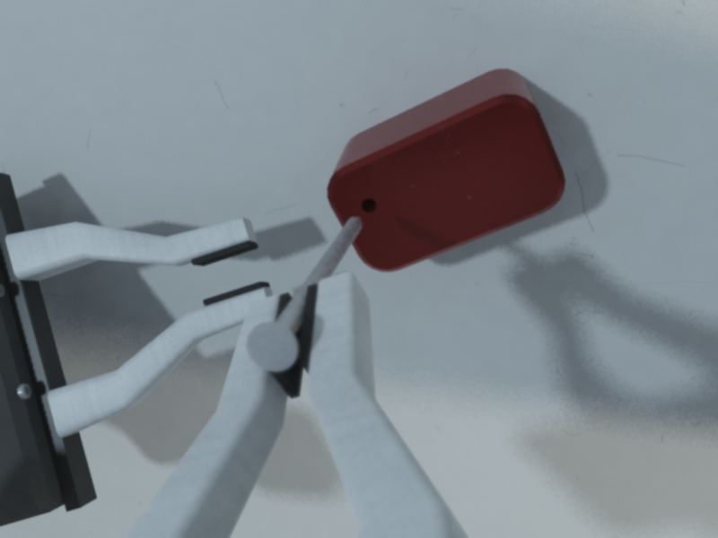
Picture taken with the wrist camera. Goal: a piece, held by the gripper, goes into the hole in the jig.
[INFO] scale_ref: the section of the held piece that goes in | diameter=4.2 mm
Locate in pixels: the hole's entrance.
(369, 205)

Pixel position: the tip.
(359, 217)

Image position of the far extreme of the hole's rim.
(366, 212)

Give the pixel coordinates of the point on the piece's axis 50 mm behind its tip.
(314, 284)

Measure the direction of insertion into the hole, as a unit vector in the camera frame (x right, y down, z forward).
[0.13, -0.46, 0.88]

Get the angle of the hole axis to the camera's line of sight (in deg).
23°

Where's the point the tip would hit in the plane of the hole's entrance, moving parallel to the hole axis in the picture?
(365, 197)

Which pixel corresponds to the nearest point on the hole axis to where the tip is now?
(362, 226)

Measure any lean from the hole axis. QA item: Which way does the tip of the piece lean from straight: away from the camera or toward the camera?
The tip leans 5° away from the camera.

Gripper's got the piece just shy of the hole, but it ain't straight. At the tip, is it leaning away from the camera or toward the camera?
Away

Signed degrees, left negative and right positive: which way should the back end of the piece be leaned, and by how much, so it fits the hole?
+5°

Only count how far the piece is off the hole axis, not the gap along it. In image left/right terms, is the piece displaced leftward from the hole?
Yes

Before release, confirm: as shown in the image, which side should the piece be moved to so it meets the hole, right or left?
Right

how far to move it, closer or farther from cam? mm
farther, 2 mm
